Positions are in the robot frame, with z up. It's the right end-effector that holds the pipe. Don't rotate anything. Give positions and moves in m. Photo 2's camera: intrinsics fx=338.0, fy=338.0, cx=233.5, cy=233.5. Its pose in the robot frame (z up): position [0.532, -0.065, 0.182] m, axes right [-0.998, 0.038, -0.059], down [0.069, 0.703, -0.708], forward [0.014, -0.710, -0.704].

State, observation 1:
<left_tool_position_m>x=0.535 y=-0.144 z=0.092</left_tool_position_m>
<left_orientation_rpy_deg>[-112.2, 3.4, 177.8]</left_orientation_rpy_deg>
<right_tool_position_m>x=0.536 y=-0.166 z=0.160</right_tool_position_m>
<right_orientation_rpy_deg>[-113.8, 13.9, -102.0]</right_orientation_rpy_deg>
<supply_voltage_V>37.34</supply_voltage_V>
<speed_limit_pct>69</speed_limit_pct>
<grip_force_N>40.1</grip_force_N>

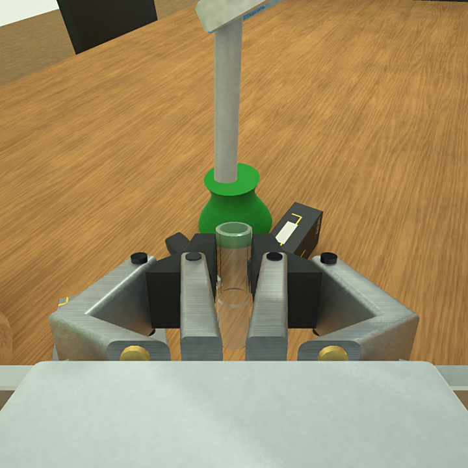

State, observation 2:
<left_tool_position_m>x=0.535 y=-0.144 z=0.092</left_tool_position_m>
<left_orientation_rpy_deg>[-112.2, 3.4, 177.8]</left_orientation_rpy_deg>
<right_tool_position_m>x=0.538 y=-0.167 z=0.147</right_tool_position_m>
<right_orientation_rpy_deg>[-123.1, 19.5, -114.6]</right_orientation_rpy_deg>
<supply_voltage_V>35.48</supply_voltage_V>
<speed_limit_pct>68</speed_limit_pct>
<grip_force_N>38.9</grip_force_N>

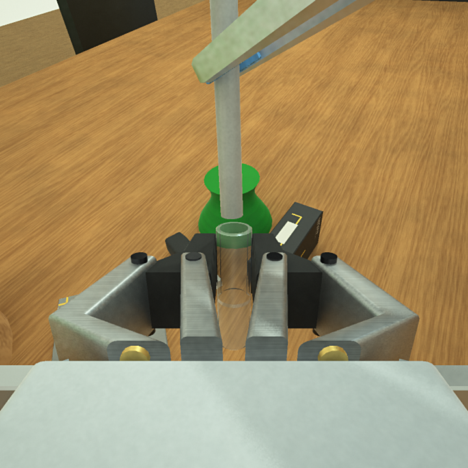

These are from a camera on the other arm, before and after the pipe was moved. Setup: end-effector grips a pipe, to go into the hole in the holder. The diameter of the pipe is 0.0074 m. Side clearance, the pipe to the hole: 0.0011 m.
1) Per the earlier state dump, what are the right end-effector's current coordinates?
x=0.538 y=-0.167 z=0.147

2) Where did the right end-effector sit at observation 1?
x=0.536 y=-0.166 z=0.160

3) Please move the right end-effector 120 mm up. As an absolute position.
x=0.538 y=-0.167 z=0.267

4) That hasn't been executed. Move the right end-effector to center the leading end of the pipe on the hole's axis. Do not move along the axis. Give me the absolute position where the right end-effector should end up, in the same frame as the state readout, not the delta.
x=0.537 y=-0.166 z=0.147

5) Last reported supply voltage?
35.48 V
